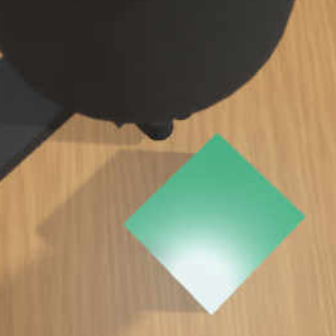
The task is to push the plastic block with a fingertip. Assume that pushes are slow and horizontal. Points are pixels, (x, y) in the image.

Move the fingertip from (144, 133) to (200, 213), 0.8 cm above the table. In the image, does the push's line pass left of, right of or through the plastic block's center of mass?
Through it

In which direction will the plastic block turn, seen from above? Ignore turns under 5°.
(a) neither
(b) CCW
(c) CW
a
